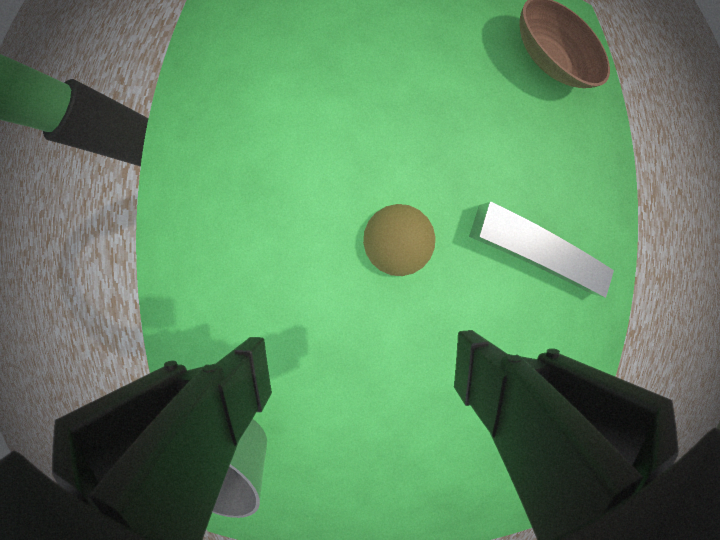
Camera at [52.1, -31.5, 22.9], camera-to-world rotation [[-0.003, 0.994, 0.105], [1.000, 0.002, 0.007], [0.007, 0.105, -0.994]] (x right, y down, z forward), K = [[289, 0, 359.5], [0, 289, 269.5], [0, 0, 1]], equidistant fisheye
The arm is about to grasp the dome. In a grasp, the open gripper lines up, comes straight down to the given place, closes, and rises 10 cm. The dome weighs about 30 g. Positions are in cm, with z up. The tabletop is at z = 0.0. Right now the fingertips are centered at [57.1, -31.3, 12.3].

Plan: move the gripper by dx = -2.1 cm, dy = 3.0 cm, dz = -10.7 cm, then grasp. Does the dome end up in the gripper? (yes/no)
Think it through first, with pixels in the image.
Open fingertips: [349, 279] and [449, 276]
Their height above the table: 1.6 cm
Way in: clear.
The fingers overlap it by 0.8 cm from their tips.
They meet a corner or a slope.
That's too steep for friction to hold.
Answer: no

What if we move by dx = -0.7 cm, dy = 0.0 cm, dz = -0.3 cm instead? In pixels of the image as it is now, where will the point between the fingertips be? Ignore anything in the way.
[361, 348]

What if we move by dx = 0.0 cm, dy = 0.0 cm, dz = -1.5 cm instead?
[361, 352]

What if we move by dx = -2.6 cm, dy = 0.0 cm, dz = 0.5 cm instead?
[362, 307]
